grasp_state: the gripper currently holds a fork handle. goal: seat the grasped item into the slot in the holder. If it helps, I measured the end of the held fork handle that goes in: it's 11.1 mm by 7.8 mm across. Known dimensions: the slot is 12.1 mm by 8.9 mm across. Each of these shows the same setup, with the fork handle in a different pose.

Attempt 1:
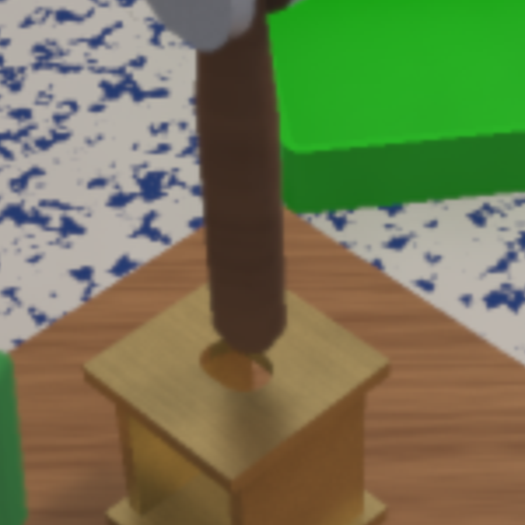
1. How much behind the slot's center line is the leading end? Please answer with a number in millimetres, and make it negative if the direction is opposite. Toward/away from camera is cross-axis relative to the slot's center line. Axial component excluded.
-1
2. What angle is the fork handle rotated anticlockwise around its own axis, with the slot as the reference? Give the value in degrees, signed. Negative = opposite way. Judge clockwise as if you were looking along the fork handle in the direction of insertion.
+32
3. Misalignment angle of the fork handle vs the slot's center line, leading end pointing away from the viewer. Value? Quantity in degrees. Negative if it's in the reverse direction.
0
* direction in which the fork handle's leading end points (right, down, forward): [-0.02, 0.68, 0.73]
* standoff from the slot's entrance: 6 mm

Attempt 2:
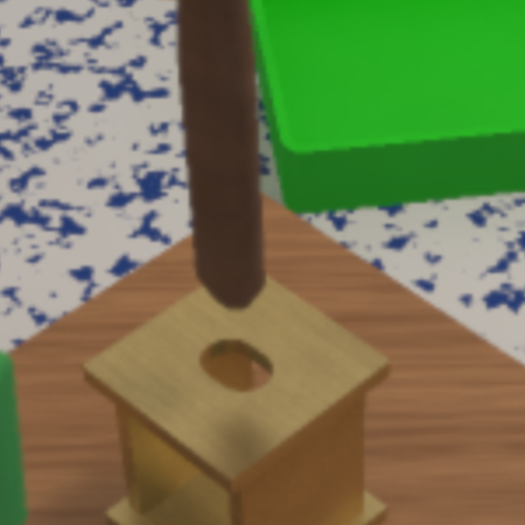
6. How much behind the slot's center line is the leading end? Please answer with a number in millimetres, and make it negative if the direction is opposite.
0
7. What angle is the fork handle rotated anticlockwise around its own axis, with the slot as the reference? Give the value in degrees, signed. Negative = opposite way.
0
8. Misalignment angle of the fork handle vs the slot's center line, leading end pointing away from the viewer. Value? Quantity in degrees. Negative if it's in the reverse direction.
0
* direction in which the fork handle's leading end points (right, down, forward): [-0.02, 0.68, 0.73]
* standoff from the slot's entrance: 14 mm

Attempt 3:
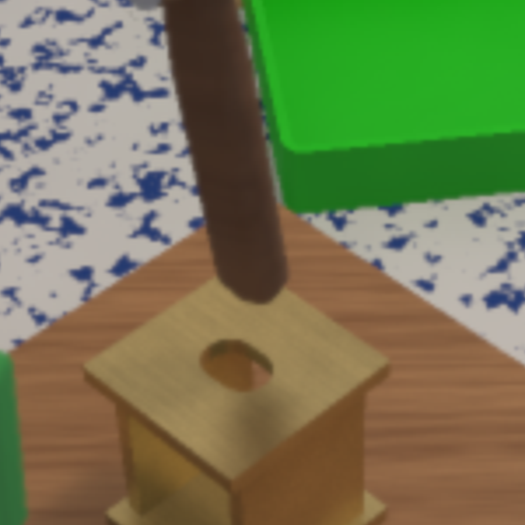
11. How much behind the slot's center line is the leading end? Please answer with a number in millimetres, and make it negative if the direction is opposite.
+3
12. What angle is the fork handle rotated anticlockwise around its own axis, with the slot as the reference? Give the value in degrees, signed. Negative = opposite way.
+18
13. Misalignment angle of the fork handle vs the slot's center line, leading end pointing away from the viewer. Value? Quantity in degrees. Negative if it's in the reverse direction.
+3
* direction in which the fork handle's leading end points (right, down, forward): [0.07, 0.63, 0.77]
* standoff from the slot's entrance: 12 mm

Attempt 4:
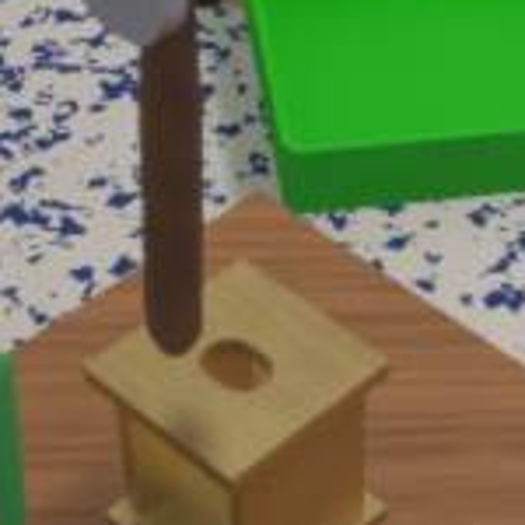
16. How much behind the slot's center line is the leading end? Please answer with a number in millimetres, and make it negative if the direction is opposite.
-3
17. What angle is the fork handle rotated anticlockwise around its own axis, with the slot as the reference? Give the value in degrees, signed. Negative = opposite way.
-32
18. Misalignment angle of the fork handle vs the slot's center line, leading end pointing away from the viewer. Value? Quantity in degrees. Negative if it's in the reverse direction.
+2
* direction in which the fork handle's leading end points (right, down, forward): [-0.09, 0.66, 0.75]
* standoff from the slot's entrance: 10 mm

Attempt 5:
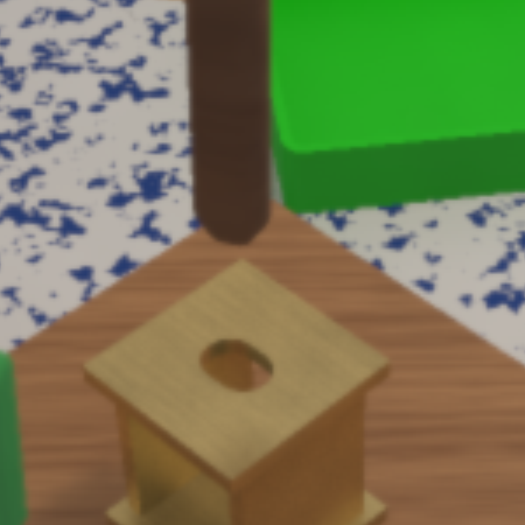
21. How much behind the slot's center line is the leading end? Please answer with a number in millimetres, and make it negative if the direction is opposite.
+3
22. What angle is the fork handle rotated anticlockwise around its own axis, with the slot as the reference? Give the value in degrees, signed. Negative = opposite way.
+28
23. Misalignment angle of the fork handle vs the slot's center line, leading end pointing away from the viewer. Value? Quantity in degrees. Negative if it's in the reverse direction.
+2
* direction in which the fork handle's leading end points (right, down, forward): [-0.06, 0.65, 0.76]
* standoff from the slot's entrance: 24 mm

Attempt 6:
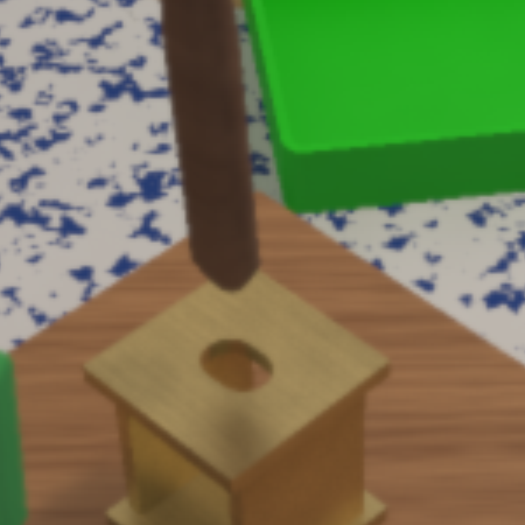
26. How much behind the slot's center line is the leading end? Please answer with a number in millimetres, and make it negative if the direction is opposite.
+4
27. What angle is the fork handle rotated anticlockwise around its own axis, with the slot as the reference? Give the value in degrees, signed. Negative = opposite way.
0
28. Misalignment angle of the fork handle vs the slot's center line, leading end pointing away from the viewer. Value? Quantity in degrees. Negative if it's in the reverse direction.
+2
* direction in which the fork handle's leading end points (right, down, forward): [0.01, 0.66, 0.75]
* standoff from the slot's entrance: 15 mm

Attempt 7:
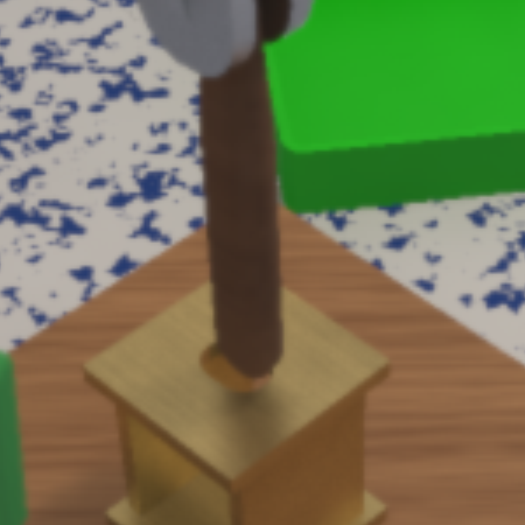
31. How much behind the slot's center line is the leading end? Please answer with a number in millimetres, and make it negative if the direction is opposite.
-3
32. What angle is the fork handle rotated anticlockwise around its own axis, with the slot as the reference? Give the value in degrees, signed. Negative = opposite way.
0
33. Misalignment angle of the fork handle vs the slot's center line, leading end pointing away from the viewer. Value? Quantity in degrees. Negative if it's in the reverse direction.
0
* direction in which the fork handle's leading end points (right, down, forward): [-0.02, 0.68, 0.73]
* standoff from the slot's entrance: 3 mm

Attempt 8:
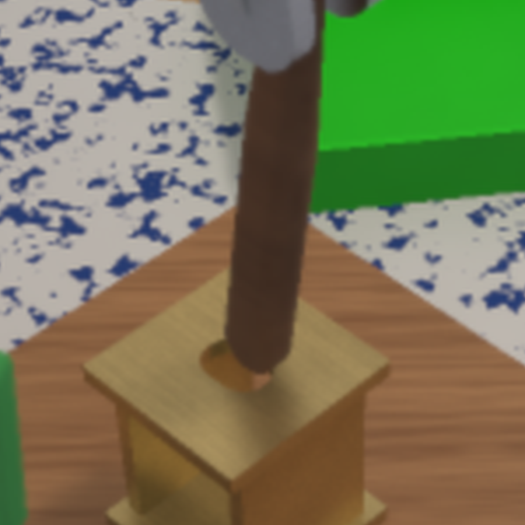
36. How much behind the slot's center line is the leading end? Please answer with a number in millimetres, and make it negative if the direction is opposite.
0
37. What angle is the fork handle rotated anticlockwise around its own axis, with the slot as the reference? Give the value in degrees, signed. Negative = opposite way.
0
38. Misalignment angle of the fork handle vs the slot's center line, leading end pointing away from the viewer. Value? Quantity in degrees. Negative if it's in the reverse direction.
-2
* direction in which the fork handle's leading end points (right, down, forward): [-0.14, 0.70, 0.70]
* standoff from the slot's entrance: 1 mm
